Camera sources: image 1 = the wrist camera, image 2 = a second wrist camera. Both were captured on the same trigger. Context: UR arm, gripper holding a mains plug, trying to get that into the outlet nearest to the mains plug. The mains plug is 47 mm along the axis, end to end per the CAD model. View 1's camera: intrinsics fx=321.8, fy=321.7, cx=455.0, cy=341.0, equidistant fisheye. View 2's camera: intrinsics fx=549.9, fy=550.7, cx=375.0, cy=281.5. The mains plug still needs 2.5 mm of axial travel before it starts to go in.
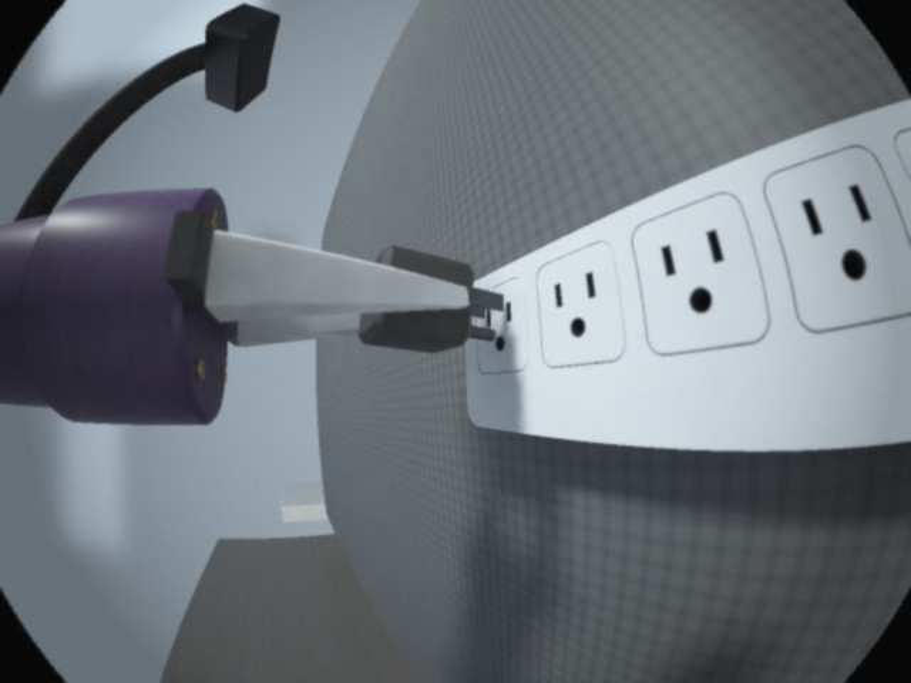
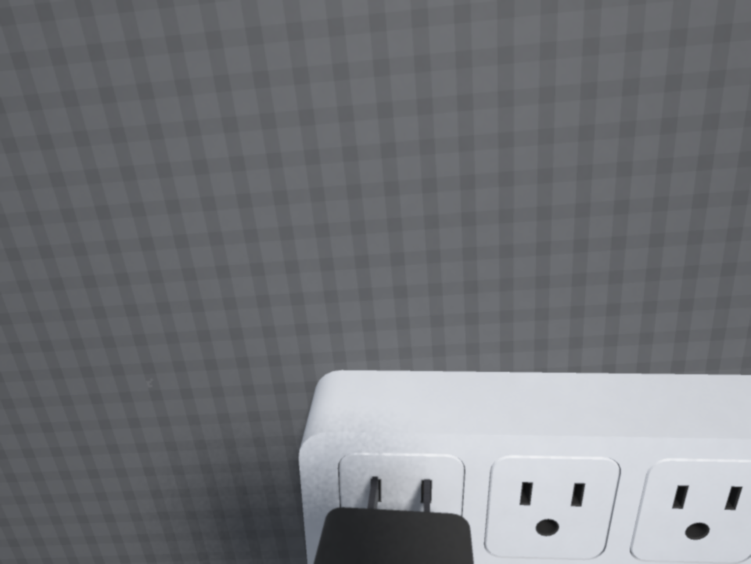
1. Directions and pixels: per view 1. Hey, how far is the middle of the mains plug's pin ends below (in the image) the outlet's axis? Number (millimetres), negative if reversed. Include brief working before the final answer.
Leading end at (493, 320), outlet at (499, 328)
Gap along the axis ≈ 2.5 mm
Pushed straight in, it lands at (498, 320)
Its miss has a component of 7.5 px toward the top of the picture
Scale that way ≈ 2.63 px/mm
Offset = 7.5 / 2.63 = 2.9 mm
Answer: -2.9
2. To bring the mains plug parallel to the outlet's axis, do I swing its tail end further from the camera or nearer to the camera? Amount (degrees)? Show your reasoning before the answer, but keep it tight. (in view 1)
If it were straight, the mains plug would be seen about 54° from end-on
It's seen about 58° from end-on
Its tail end leans 58 - 54 = 4° further from the camera, so its leading end points nearer to the camera
Answer: nearer, 4 deg
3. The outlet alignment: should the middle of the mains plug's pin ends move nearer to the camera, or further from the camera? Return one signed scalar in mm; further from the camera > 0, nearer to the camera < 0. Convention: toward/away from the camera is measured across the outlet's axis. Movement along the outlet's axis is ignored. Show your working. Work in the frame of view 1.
View 1: leading end at (493, 320), outlet at (499, 328)
View 2: leading end at (401, 505), outlet at (401, 506)
Let g be the gap along the axis, d the offset away from view 1's camera, and s the offset downward in view 1
s ≈ -2.9 mm
In view 1 it looks 2.3 mm out along the axis: 0.8 g + 0.6 d + 0.01 s = 2.3
In view 2 it looks 0.0 mm across the axis (right is positive): -0.97 d - 0.22 s = 0.0
Solving: g = 2.4 mm, d = 0.7 mm
Answer: -0.7
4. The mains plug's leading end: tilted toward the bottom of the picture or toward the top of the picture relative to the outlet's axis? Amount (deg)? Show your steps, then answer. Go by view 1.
Leading end at (493, 320)
20 mm back along its center line: (445, 310)
If it were straight, that would be at (446, 316)
The difference has a component of 5.5 px toward the top of the picture
At about 2.88 px/mm, that's 5.5 / 2.88 = 1.9 mm
Its tail end leans asin(1.9 / 20) = 5° that way, so its leading end points toward the bottom of the picture
Answer: down, 5 deg
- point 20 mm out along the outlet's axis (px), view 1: (453, 325)
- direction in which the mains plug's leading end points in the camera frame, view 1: [0.89, 0.13, 0.43]
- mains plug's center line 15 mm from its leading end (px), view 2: (397, 550)
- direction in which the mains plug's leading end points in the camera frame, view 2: [0.09, -0.28, 0.95]
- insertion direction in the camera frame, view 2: [0.04, -0.38, 0.92]
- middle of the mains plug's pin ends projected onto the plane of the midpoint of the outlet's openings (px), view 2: (401, 497)
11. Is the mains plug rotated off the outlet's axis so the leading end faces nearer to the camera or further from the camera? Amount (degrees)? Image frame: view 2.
further, 6 deg
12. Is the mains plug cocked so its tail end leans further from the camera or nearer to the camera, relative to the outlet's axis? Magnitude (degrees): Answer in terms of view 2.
nearer, 6 deg
